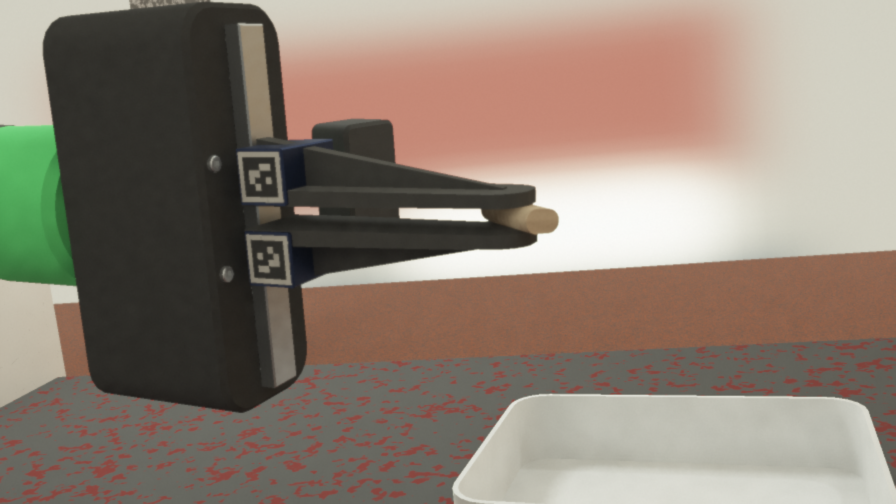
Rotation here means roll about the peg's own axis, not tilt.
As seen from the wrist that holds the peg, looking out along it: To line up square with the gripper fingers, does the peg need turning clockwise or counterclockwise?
Clockwise

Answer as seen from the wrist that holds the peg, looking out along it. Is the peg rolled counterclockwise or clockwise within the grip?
Counterclockwise
